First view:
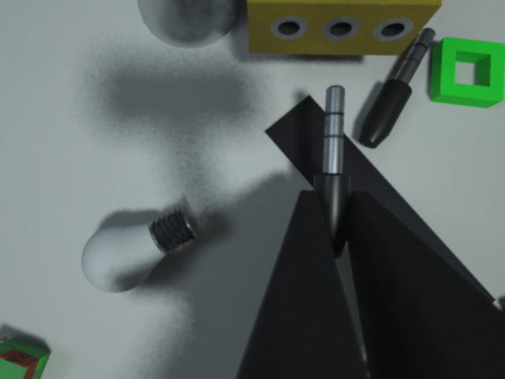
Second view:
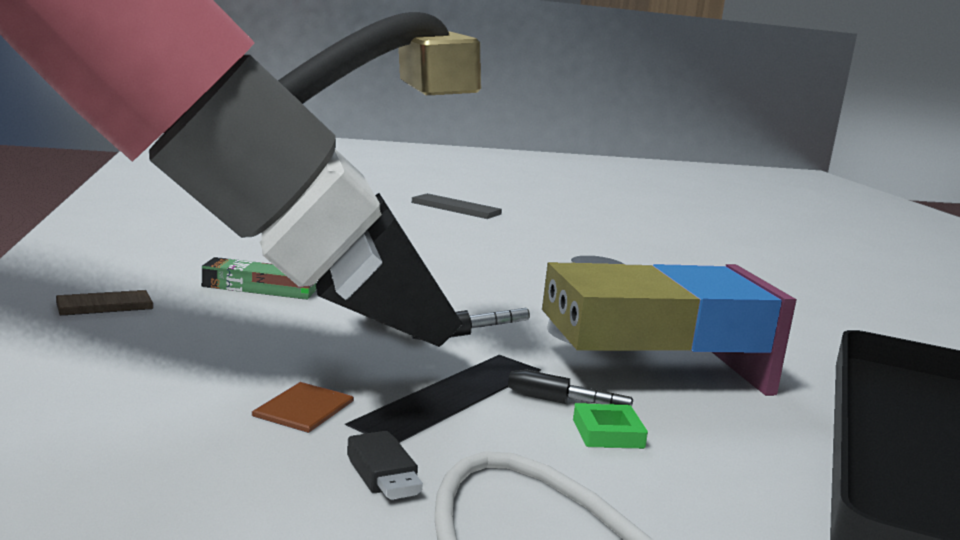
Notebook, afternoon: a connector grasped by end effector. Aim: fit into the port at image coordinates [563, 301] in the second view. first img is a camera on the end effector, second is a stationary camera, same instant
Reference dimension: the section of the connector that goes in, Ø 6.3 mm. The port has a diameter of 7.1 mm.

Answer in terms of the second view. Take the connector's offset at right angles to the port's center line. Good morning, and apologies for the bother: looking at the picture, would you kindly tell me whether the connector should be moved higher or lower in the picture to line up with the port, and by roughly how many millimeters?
Higher, by 6 mm
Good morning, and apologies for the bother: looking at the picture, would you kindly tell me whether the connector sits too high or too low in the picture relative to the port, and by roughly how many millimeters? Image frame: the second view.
Too low, by 6 mm
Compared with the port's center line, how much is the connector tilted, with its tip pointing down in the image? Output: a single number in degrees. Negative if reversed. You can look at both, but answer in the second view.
-8.8
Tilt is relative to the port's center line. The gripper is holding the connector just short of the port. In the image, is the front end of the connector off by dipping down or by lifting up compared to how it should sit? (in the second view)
up
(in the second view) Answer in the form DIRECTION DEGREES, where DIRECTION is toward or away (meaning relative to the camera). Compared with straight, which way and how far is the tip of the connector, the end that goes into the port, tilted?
toward 3.5
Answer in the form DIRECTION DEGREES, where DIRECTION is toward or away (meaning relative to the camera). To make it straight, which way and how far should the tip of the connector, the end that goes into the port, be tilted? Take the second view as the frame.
away 3.5
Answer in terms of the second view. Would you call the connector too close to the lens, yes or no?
No
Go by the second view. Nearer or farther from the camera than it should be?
farther
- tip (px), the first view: [335, 86]
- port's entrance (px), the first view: [340, 29]
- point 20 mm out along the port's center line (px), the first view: [341, 87]
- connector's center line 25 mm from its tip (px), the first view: [332, 161]
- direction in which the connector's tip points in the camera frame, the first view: [0.03, -1.00, -0.04]
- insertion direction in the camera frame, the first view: [0.02, -0.99, 0.13]
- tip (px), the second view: [528, 313]
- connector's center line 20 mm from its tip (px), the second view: [488, 319]
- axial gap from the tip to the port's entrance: 17 mm
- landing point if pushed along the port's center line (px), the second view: [561, 314]
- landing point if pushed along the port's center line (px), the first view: [335, 41]
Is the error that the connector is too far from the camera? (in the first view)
Yes
